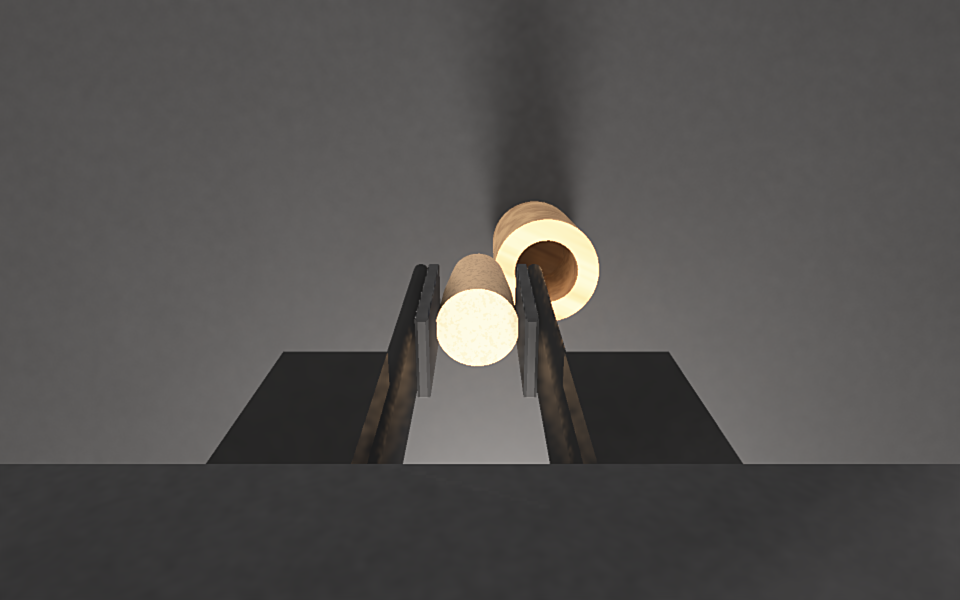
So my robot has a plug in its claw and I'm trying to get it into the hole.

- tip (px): [477, 278]
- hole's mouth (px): [546, 271]
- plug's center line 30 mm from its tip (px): [477, 326]
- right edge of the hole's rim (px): [578, 271]
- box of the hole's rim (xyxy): [514, 240, 578, 302]
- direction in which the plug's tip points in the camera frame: [0.00, -0.34, 0.94]
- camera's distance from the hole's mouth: 16.4 cm

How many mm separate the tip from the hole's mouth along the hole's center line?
Unclear when looking along the axis: roughly 5 to 22 mm. A look from the side would help.
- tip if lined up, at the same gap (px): [550, 280]
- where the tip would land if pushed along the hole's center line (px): [478, 270]

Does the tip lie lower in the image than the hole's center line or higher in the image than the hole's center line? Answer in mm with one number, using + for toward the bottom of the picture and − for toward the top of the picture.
-0.3

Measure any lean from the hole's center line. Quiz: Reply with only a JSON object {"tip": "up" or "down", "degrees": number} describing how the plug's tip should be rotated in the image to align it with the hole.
{"tip": "down", "degrees": 6}

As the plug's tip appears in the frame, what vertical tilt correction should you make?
Tip tilted down
